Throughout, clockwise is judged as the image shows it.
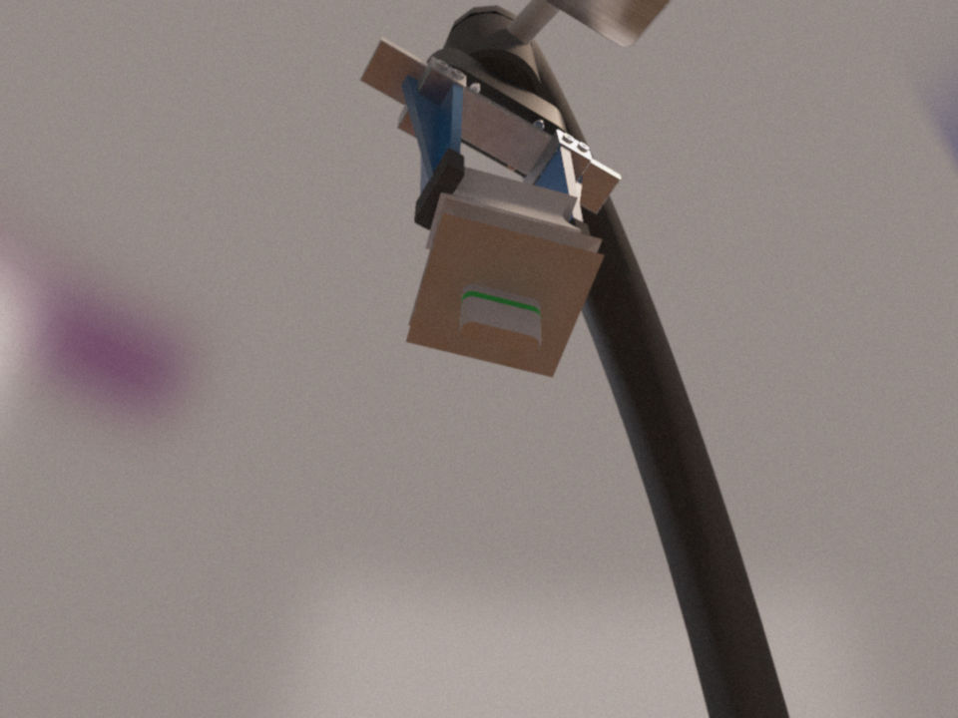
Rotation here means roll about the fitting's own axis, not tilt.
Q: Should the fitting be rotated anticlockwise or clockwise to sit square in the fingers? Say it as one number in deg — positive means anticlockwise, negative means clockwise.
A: -15
